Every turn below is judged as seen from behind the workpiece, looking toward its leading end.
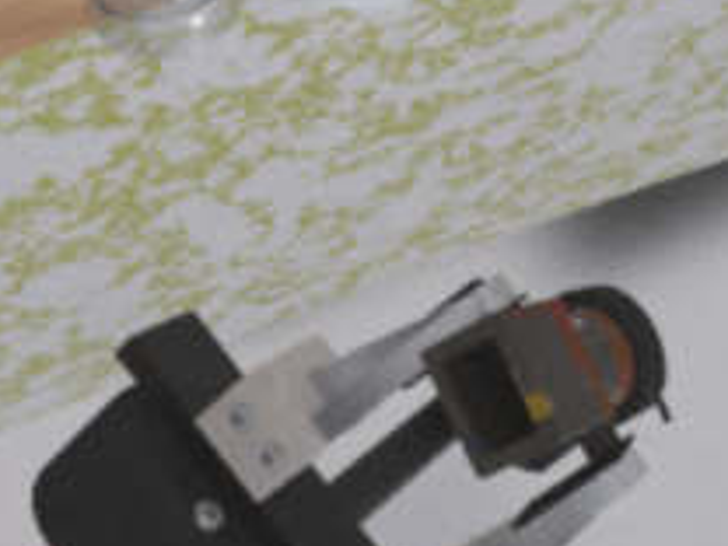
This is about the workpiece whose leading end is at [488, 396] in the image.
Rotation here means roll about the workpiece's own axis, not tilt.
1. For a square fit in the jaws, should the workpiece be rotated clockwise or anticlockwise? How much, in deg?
clockwise, 9°
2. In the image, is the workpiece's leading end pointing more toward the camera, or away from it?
toward
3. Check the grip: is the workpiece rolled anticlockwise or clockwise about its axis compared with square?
anticlockwise
